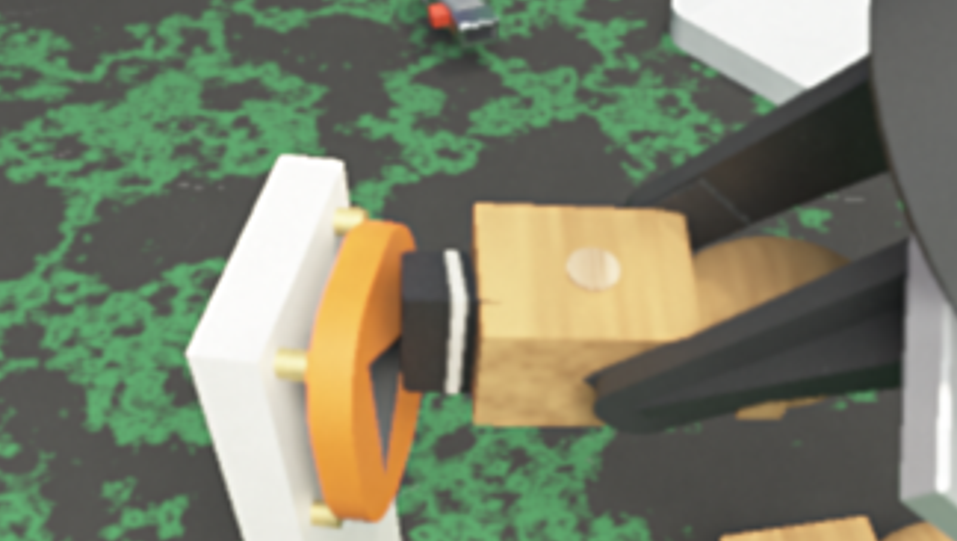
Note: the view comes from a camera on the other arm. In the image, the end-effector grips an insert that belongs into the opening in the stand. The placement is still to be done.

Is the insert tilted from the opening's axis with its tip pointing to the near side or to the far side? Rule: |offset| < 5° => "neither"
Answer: Near side
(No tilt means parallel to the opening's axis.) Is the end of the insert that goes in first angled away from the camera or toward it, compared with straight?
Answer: toward
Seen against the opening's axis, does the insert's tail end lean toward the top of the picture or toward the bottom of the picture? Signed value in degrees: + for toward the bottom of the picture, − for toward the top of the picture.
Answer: -6
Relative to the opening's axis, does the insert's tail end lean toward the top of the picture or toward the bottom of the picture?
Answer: Up
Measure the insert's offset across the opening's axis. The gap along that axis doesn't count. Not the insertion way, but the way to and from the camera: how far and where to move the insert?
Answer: 14 mm farther from the camera
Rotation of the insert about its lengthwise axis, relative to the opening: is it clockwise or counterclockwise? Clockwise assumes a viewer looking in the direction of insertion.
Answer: Counterclockwise
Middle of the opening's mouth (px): (387, 389)
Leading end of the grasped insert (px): (401, 314)
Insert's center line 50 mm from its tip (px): (698, 321)
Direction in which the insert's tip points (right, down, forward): [-0.98, 0.01, -0.17]
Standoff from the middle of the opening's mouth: 4 mm
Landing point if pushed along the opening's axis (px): (374, 311)
